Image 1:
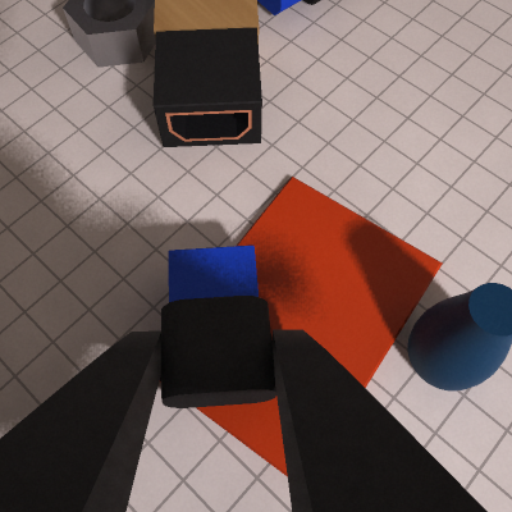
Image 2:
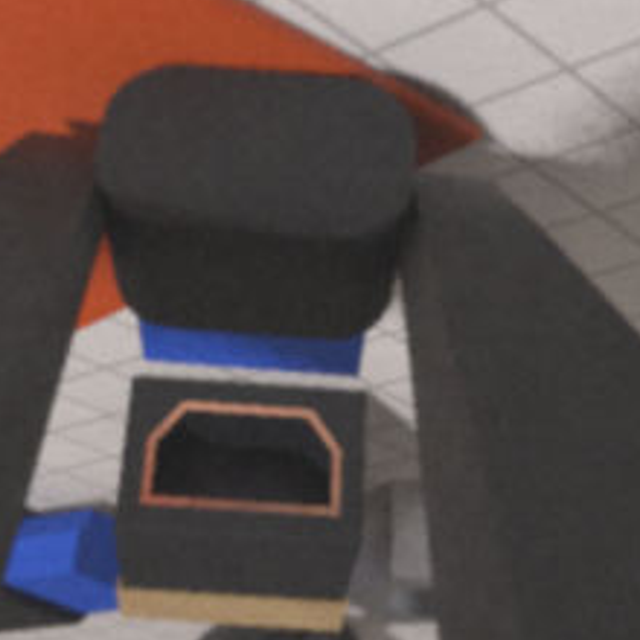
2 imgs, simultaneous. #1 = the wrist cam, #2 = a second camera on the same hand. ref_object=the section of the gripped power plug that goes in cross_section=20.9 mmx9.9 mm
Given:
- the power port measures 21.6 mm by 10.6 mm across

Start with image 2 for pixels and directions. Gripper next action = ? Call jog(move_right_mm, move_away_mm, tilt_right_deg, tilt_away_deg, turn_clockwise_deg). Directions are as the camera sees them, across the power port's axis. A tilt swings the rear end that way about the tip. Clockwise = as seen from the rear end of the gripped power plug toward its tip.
jog(0.0, 0.0, 2, 1, -1)
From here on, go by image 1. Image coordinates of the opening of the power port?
[210, 126]
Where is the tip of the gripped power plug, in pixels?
[212, 256]
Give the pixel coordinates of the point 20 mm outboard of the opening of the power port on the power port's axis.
[211, 186]
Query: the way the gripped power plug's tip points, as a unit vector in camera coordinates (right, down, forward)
[-0.07, -0.89, 0.44]
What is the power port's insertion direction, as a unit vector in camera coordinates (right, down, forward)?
[-0.04, -0.90, 0.43]
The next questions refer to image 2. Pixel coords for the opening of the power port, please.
[244, 456]
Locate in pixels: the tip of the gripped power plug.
[256, 321]
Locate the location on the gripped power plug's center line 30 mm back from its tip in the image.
[256, 180]
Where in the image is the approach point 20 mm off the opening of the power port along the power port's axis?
[249, 396]
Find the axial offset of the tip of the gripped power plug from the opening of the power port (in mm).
40.8 mm
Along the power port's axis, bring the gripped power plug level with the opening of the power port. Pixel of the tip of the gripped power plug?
[244, 457]
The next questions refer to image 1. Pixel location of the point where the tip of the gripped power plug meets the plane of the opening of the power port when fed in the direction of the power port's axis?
[209, 126]
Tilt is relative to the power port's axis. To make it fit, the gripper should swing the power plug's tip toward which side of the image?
Right
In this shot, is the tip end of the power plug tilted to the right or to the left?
It's tilted to the left.
